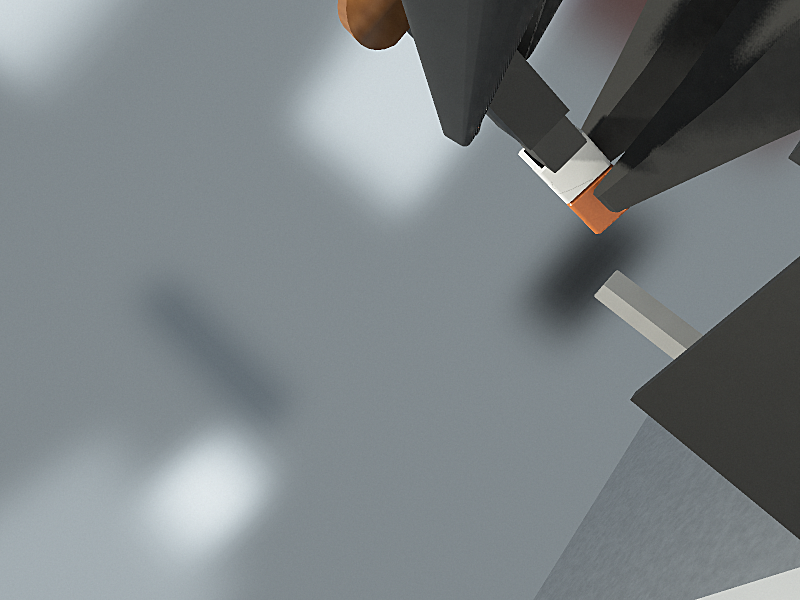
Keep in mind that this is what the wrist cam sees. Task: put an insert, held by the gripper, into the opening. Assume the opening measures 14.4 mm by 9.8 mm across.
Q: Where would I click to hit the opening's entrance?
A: [548, 143]
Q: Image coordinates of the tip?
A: [559, 150]
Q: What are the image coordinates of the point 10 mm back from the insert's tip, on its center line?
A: [530, 119]
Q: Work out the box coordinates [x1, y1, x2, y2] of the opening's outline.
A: [525, 121, 574, 166]
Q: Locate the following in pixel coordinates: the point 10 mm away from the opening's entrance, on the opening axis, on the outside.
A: [522, 115]
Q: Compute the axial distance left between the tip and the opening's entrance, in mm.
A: 3.4
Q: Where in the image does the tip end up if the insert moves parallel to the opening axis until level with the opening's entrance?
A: [568, 160]
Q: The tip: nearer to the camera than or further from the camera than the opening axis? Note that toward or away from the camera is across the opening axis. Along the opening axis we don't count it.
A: Nearer
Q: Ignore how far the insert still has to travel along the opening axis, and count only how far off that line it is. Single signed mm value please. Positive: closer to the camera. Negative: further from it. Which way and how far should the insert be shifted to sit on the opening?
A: -14.2
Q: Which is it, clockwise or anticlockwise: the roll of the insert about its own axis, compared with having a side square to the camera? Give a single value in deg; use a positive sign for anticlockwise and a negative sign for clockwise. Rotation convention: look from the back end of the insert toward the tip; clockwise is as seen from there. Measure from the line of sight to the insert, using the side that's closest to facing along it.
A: 6
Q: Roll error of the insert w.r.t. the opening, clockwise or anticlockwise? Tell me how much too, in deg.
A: 3° anticlockwise
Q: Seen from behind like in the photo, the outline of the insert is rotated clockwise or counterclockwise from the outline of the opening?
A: counterclockwise
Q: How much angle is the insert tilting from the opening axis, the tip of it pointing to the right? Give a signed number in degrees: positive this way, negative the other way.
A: 0
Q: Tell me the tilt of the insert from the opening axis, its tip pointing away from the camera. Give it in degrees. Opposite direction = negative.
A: 1
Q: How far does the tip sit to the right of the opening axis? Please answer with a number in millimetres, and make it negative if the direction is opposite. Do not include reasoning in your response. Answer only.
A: 0.7
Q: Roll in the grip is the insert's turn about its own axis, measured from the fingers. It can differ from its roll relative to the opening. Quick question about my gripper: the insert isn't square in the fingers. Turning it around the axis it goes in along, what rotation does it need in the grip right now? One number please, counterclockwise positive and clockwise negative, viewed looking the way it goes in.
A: 26°
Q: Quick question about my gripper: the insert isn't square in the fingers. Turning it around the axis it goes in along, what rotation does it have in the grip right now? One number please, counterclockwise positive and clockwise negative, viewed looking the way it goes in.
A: -26°
